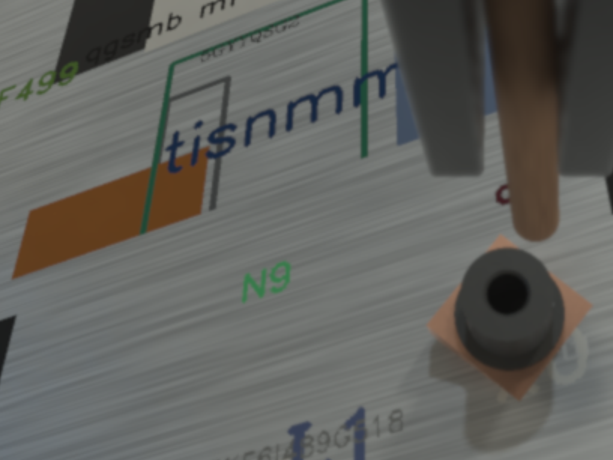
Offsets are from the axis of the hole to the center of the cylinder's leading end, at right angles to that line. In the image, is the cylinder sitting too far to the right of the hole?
Yes
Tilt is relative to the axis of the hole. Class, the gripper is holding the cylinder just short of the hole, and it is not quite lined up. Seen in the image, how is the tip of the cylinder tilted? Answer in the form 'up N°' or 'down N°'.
down 3°
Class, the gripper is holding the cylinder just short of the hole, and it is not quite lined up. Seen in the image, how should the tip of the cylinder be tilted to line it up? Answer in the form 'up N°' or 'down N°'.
up 3°
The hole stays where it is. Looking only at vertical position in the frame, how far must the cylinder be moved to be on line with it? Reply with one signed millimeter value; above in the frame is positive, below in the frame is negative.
-3 mm
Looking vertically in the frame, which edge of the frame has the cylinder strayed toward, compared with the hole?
The top edge
